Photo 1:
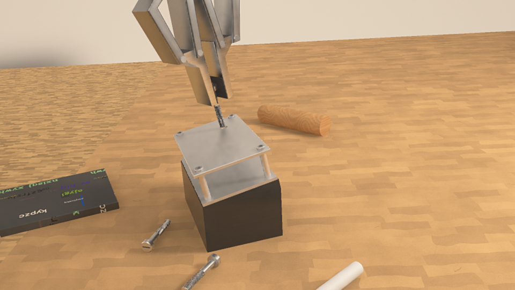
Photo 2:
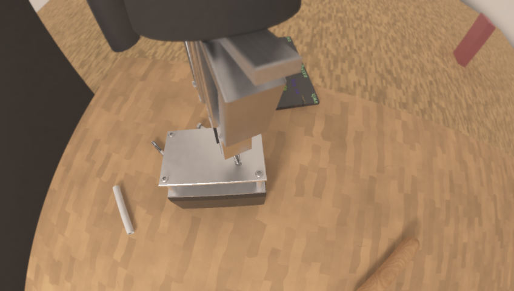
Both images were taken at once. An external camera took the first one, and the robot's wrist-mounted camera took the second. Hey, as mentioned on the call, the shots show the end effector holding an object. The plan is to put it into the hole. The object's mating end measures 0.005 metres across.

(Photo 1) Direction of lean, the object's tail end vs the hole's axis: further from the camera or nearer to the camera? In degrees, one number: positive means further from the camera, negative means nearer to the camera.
-3
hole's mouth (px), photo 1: [224, 127]
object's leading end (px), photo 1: [222, 126]
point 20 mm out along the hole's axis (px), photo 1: [218, 105]
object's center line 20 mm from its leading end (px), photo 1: [216, 105]
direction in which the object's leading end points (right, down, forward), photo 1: [0.22, 0.87, 0.45]
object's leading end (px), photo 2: [237, 161]
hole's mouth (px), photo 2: [238, 163]
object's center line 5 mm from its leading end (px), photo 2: [236, 158]
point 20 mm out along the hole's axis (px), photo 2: [236, 149]
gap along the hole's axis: 1.2 mm
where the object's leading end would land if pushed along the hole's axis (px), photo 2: [237, 162]
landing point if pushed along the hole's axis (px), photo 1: [222, 127]
